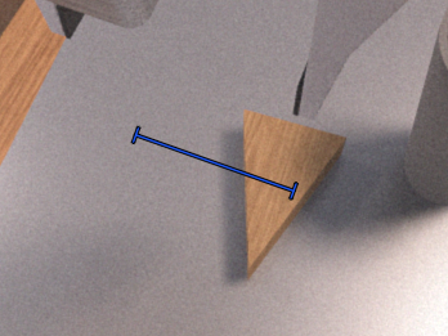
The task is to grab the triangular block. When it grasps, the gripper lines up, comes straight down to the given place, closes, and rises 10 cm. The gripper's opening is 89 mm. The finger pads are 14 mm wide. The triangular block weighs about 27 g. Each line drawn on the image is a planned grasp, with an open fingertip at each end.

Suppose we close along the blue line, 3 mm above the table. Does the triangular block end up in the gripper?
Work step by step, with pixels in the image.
Open fingertips: [135, 135] and [293, 190]
Way in: a finger hits the triangular block at [295, 189].
Answer: No
